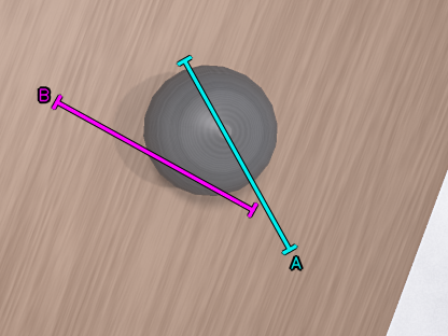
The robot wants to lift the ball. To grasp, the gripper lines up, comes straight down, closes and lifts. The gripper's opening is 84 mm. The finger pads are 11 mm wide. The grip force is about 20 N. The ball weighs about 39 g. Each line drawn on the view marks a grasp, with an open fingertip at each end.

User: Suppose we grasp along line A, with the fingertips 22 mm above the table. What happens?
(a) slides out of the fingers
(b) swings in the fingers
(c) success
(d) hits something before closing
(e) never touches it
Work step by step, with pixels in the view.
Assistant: Open fingertips: (184, 60) and (289, 249)
Way in: clear.
The fingers overlap it by 27 mm from their tips.
Width at the pads: 49 mm
Once gripped, the pads press on it head-on.
Weight: about 39 g
Center of mass: (208, 130), 6 mm horizontally from the middle of where it's gripped
The pads can hold that.
Answer: c
